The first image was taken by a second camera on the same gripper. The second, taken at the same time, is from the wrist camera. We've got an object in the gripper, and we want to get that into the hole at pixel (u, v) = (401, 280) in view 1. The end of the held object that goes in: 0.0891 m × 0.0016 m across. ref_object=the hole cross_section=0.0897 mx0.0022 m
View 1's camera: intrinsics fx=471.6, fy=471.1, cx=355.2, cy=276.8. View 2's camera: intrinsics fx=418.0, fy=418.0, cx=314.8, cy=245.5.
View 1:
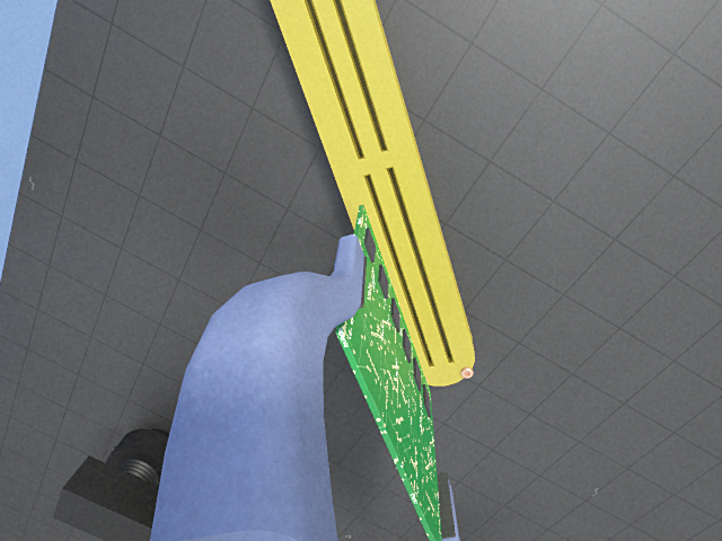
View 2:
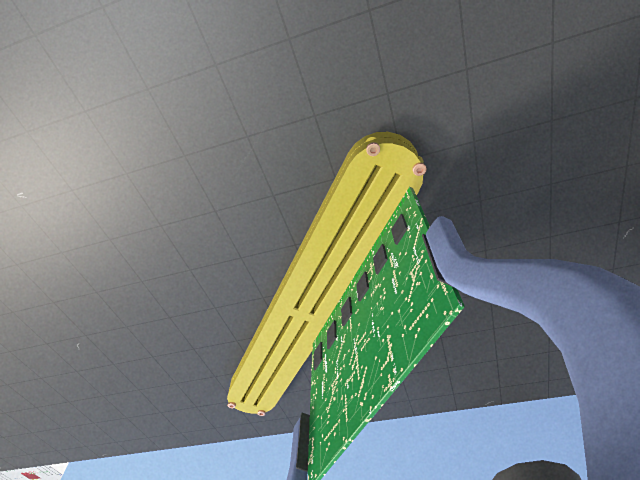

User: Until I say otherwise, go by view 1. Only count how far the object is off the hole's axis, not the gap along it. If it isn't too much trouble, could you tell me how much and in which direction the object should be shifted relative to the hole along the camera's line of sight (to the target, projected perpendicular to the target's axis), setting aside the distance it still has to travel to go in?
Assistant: 3.7 mm toward the camera

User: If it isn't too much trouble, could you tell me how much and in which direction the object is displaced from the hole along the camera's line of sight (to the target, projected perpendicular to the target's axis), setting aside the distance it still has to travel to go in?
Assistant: 3.7 mm away from the camera

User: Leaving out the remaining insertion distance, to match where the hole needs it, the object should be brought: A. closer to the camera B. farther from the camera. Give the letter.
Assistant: A

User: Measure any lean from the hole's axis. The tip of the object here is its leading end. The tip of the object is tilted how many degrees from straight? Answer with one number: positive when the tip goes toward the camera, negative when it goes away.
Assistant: +5°

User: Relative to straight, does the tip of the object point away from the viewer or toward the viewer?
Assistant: toward

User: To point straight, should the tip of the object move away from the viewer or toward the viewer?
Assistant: away

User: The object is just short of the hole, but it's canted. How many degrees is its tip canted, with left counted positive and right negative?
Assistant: +3°

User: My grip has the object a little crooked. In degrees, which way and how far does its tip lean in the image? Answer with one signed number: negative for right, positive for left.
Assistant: 3°

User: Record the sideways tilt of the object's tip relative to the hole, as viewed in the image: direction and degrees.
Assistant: Left, 3°
